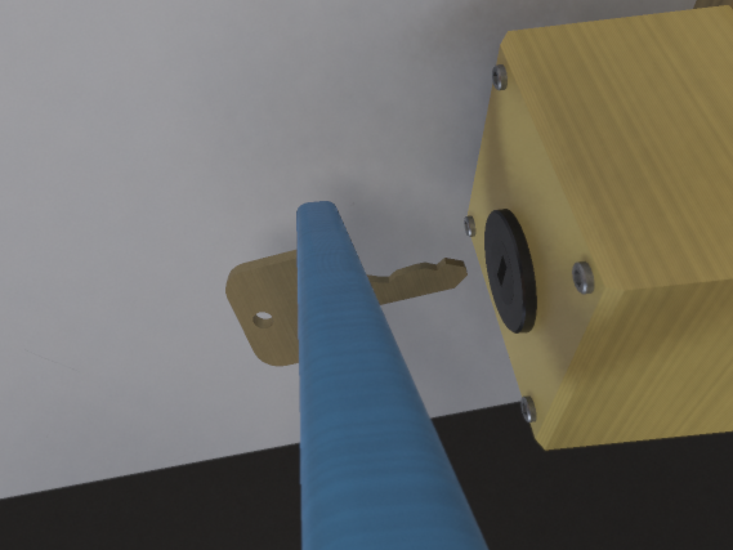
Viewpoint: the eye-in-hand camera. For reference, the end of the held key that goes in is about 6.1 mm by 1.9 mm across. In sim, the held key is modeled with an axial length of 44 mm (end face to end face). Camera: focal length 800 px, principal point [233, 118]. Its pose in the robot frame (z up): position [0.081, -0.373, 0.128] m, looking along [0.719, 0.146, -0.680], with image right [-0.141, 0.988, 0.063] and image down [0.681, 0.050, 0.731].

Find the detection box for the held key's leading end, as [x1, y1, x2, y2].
[463, 260, 467, 275]
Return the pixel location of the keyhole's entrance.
[502, 271]
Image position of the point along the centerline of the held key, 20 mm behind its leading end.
[359, 293]
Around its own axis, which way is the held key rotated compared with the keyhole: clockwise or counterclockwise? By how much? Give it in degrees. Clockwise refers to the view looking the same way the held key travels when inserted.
24° counterclockwise
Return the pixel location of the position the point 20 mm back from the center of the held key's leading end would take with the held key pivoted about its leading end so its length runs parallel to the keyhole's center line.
[355, 280]
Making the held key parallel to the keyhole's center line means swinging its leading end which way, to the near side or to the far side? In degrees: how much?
17° to the far side
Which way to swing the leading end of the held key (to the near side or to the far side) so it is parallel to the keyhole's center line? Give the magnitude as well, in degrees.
17° to the far side
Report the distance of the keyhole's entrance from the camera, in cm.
15.5 cm
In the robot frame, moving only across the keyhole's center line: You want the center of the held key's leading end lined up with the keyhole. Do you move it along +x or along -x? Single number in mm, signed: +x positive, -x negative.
1
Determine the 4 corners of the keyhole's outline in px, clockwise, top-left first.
[502, 254], [507, 267], [501, 287], [497, 274]
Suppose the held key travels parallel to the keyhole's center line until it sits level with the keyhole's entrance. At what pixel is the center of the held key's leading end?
[501, 264]
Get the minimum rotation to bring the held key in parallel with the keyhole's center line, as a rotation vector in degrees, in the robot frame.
[-2, -1, -18]
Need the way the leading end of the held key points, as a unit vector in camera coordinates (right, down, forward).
[0.92, -0.29, -0.28]
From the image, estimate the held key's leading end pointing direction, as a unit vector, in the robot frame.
[-0.53, 0.85, 0.04]
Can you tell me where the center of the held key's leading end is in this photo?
[465, 268]
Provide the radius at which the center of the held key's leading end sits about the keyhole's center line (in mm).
1
